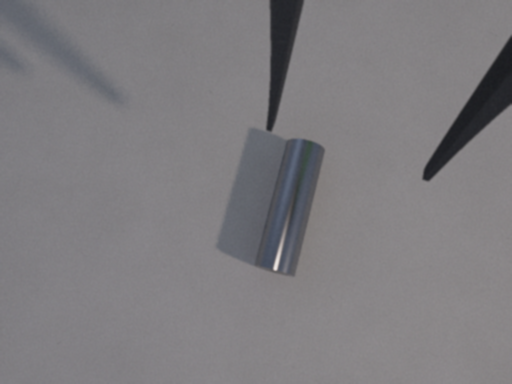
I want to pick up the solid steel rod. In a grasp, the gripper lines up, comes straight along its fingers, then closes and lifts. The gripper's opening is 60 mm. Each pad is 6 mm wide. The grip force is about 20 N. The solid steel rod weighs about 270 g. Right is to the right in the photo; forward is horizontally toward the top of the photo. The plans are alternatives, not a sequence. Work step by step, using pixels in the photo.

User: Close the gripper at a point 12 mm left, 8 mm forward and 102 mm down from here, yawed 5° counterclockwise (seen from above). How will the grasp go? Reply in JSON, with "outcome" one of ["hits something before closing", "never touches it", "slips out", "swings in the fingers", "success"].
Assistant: Open fingertips: (245, 181) and (343, 203)
Their height above the table: 8 mm
Way in: clear.
The fingers overlap it by 18 mm from their tips.
Width at the pads: 23 mm
Once gripped, the pads press on it head-on.
Weight: about 270 g
Center of mass: (290, 207)
The pads can hold that.
Answer: {"outcome": "success"}

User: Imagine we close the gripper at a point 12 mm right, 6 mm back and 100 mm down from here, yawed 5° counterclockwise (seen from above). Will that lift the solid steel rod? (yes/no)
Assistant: Open fingertips: (286, 202) and (386, 225)
Their height above the table: 10 mm
Way in: a finger hits the solid steel rod at (290, 184).
Answer: no

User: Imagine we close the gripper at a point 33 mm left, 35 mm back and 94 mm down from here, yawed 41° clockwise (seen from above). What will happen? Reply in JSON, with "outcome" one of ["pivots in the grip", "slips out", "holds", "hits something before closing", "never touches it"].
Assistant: Open fingertips: (232, 218) and (287, 310)
Their height above the table: 16 mm
Way in: clear.
The fingers overlap it by 9 mm from their tips.
They meet a corner or a slope.
That's too steep for friction to hold.
Answer: {"outcome": "slips out"}

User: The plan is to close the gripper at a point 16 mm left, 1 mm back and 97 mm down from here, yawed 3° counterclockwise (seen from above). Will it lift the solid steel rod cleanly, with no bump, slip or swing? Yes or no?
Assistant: Open fingertips: (239, 191) and (338, 217)
Their height above the table: 14 mm
Way in: clear.
The fingers overlap it by 12 mm from their tips.
Width at the pads: 23 mm
Once gripped, the pads press on it about 5° from head-on.
Weight: about 270 g
Center of mass: (290, 207)
The pads can hold that.
Answer: Yes
